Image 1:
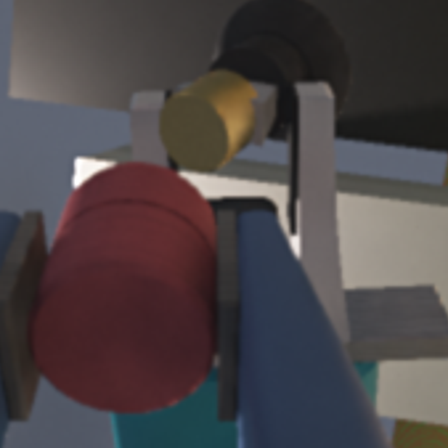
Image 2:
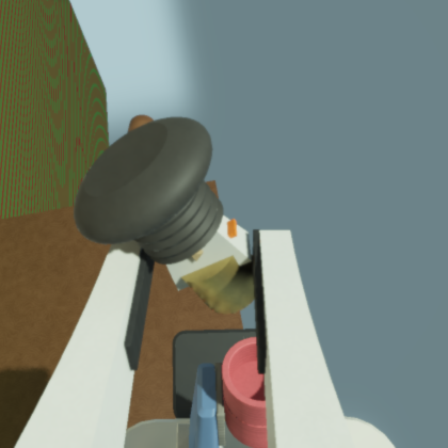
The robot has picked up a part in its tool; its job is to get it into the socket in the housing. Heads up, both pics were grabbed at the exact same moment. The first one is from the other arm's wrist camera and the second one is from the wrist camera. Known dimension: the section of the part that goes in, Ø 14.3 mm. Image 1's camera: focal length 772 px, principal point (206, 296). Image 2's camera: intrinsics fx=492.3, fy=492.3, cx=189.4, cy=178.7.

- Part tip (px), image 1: (193, 134)
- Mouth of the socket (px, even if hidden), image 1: (139, 233)
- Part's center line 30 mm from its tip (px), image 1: (269, 79)
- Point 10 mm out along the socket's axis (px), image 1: (144, 198)
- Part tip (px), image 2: (235, 286)
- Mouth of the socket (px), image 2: (260, 370)
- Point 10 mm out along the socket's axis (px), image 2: (261, 348)
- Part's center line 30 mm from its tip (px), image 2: (156, 195)
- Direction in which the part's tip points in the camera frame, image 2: [0.54, 0.68, 0.50]
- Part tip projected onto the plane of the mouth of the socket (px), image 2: (235, 373)
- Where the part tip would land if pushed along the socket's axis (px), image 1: (189, 238)
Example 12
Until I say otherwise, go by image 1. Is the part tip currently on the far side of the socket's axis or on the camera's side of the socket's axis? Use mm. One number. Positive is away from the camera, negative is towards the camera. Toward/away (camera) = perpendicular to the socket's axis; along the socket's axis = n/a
0.1
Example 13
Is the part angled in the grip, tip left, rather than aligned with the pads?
Yes
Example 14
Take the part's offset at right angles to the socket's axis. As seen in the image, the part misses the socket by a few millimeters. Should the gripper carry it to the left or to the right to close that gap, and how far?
To the left, 6.5 mm
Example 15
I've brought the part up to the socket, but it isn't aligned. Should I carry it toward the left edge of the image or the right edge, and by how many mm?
The left edge, 6.5 mm
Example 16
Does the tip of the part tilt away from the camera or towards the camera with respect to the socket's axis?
Away
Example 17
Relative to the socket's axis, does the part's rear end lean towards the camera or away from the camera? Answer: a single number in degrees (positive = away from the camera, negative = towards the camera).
-5
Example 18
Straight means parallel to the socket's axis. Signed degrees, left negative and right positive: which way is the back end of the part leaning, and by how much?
+28°
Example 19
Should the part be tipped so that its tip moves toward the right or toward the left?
Its tip should move toward the right.
